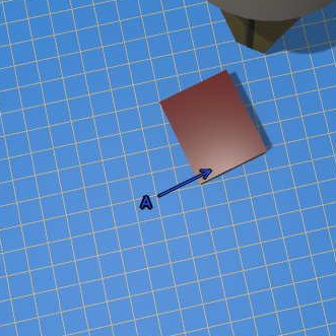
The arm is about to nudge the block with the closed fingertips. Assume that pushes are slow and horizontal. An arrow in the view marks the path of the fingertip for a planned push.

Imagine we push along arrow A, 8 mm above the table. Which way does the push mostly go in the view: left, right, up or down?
right

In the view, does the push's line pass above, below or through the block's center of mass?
Below it

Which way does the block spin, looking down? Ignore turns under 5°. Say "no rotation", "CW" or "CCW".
CCW
